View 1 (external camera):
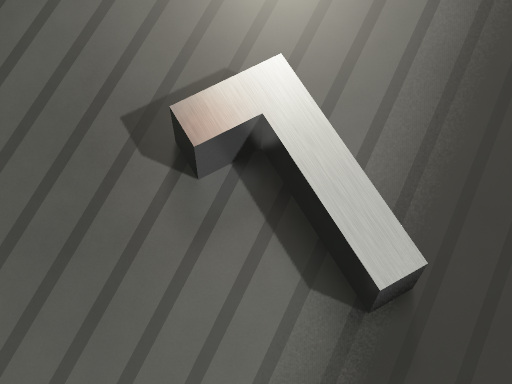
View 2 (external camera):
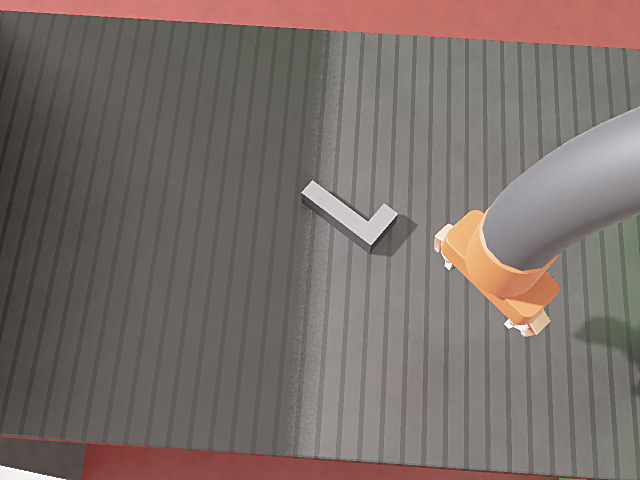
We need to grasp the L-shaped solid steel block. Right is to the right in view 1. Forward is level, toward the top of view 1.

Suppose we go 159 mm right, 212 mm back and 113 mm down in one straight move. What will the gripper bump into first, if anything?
Nothing
